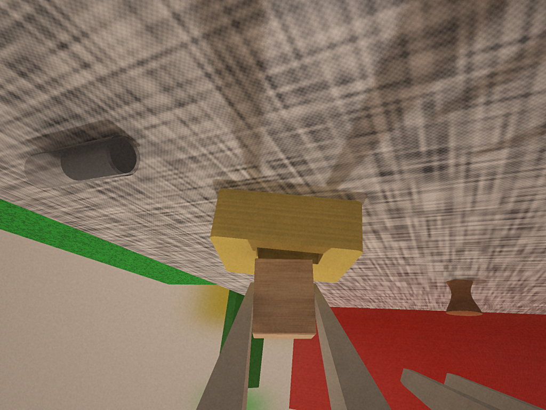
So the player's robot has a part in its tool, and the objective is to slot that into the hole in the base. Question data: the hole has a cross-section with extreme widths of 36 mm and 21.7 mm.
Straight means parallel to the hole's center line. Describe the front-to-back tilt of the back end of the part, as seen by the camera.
Leaning toward the camera
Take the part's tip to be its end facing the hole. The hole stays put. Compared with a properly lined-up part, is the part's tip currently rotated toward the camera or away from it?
The tip is rotated 4° away from the camera.
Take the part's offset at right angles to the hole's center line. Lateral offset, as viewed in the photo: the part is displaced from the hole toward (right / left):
Left
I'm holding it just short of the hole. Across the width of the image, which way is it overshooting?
To the left.
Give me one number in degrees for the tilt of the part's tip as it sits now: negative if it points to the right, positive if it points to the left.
+5°
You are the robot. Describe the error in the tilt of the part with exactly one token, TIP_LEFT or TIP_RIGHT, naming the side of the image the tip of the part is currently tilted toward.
TIP_LEFT
